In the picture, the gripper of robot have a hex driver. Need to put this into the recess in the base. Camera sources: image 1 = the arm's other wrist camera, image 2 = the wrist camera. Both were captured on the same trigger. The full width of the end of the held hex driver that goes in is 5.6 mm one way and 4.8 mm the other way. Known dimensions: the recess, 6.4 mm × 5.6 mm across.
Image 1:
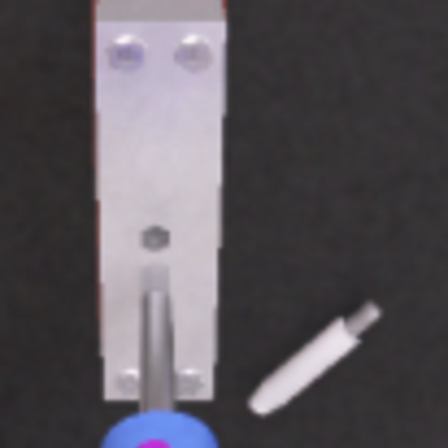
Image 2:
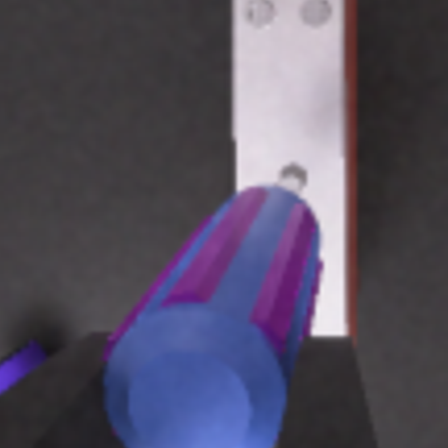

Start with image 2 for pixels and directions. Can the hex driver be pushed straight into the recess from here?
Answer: Yes. It's lined up and straight, so guide it straight in.

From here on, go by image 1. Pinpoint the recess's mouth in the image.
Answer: (155, 238)

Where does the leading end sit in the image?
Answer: (155, 271)

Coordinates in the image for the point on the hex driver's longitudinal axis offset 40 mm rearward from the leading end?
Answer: (158, 416)

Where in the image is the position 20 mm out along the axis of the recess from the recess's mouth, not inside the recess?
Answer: (156, 299)

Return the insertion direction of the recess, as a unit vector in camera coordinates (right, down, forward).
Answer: [-0.01, -0.45, 0.89]

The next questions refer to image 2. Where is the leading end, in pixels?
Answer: (289, 188)

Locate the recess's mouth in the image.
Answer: (293, 177)

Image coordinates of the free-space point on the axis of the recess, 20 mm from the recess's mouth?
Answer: (286, 193)

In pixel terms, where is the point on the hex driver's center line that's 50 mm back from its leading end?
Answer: (265, 240)

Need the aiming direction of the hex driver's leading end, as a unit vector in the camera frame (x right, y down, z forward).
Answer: [0.01, -0.03, 1.00]

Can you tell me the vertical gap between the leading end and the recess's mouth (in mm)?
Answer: 11.9 mm

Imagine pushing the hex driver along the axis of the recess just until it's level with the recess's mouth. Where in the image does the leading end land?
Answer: (293, 179)

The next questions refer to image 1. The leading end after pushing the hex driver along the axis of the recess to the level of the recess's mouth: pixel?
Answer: (154, 237)
